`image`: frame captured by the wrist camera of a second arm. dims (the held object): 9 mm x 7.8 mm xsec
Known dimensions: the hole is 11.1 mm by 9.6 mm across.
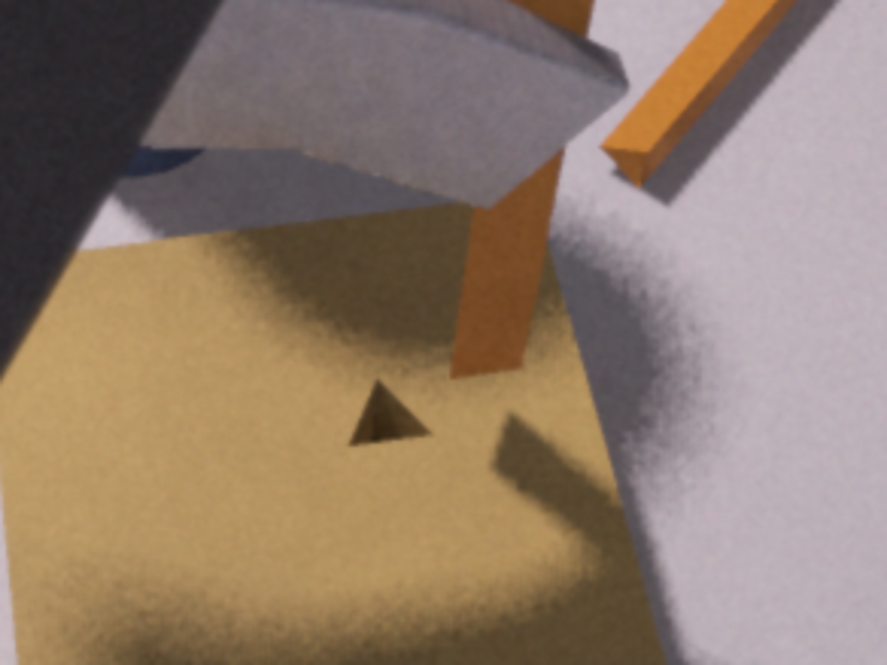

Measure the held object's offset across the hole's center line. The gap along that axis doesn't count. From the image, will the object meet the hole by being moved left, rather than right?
Yes
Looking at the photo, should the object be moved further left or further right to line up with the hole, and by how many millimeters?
Further left, 11 mm
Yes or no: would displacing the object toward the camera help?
Yes
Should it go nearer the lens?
Yes
